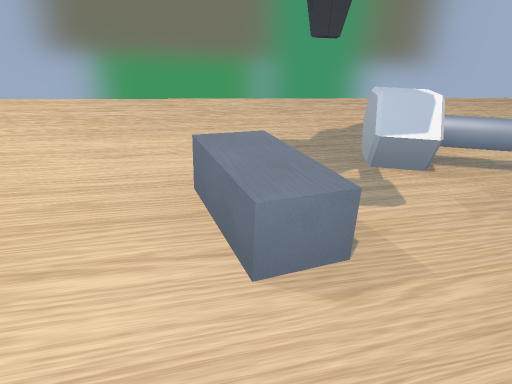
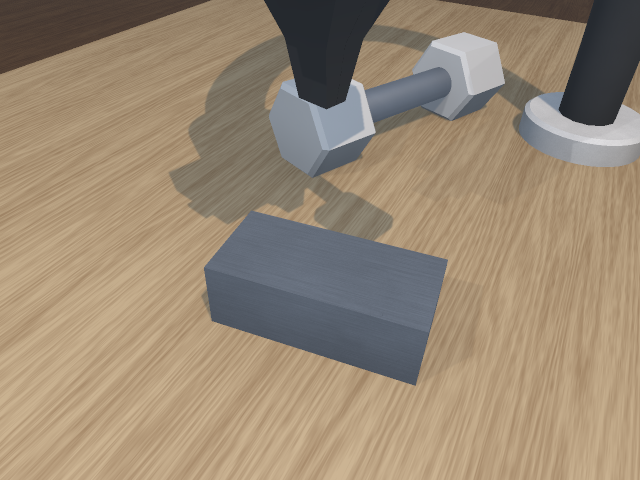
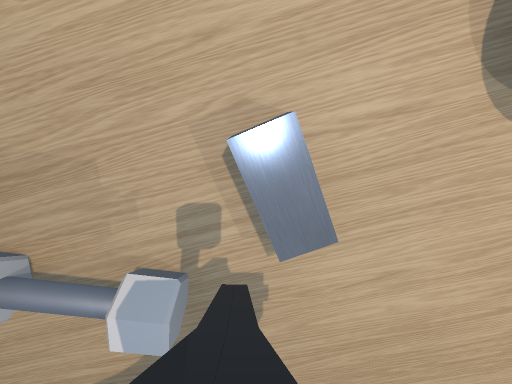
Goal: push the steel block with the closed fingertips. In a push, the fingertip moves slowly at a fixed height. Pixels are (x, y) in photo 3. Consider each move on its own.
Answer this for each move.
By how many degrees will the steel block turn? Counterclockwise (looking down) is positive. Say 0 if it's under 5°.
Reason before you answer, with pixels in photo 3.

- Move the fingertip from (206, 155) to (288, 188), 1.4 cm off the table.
Center of mass: (283, 187)
The line of the push goes through the center of mass.
The fingertip meets that side 45° from head-on, so it slides along it, and the force ends up left of the center of mass.
That turns it clockwise.
Answer: -22

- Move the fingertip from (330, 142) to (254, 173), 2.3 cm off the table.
Center of mass: (283, 187)
Looking along the push, its line passes 2.0 cm right of the center of mass.
Pushing on the right turns it counterclockwise.
Answer: 45

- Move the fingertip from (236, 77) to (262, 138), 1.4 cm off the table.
Center of mass: (283, 187)
The line of the push goes through the center of mass.
That leaves almost no lever to turn it.
Answer: 0

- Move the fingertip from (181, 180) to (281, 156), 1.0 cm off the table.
Center of mass: (283, 187)
Looking along the push, its line passes 2.2 cm left of the center of mass.
Pushing on the left turns it clockwise.
Answer: -39

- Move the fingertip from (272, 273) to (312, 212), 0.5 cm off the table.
Center of mass: (283, 187)
Looking along the push, its line passes 3.6 cm right of the center of mass.
Pushing on the right turns it counterclockwise.
Answer: 23
